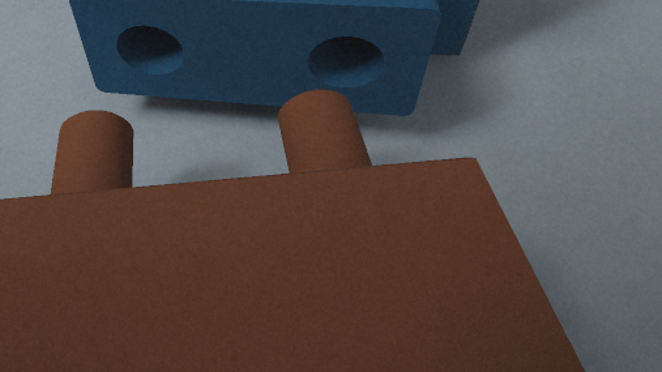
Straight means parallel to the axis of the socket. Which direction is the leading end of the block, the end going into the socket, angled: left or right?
left

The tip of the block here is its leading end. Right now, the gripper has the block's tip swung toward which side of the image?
Left

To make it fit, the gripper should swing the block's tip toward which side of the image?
Right

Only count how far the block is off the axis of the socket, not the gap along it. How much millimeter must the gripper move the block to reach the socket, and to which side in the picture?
3.6 mm to the right

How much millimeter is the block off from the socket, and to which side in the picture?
3.6 mm to the left

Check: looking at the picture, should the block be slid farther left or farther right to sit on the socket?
Farther right
